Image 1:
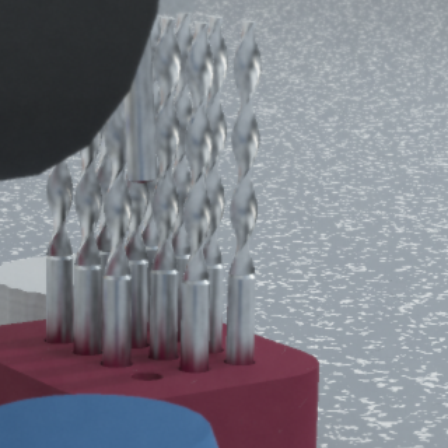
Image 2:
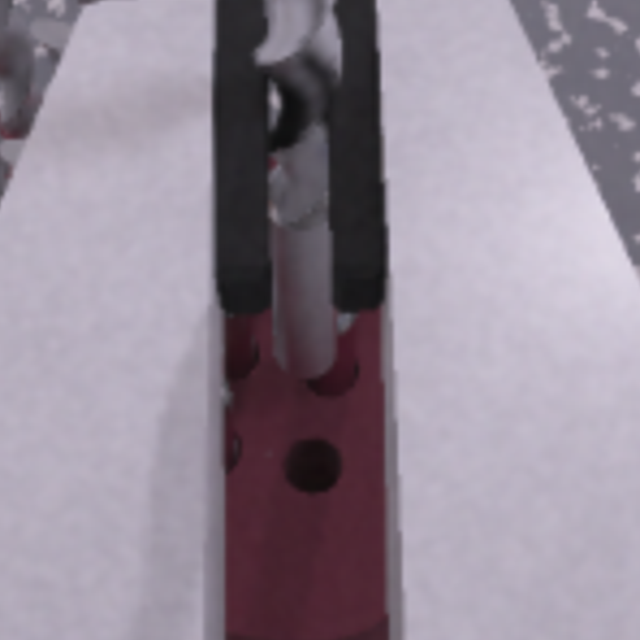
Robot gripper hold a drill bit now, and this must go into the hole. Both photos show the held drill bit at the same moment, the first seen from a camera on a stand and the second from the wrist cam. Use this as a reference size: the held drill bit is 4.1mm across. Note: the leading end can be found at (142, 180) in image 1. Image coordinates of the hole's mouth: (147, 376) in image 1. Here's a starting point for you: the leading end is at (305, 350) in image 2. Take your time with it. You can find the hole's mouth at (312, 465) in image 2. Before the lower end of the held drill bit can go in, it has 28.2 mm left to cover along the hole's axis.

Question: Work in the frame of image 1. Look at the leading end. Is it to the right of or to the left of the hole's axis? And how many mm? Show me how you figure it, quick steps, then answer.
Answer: Leading end at (142, 180), hole at (147, 376)
Gap along the axis ≈ 28.2 mm
Pushed straight in, it lands at (140, 376)
Its miss has a component of 6.8 px left
Scale that way ≈ 7.04 px/mm
Offset = 6.8 / 7.04 = 1.0 mm
Answer: 1.0 mm left
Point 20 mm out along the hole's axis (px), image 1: (148, 237)
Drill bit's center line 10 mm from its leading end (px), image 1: (139, 108)
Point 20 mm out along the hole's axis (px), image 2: (310, 377)
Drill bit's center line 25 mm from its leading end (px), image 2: (302, 221)
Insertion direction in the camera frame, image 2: [0.07, 0.49, 0.87]
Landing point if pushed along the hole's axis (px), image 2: (309, 478)

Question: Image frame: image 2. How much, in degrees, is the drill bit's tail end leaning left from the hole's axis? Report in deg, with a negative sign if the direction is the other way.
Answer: 0

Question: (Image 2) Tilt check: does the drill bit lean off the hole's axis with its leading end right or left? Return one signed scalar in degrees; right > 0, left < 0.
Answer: 0

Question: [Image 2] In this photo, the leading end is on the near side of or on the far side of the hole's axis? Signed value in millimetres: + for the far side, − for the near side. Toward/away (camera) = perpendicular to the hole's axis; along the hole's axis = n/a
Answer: -1.1

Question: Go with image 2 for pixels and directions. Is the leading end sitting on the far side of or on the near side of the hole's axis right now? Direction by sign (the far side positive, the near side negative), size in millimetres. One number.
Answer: -1.1
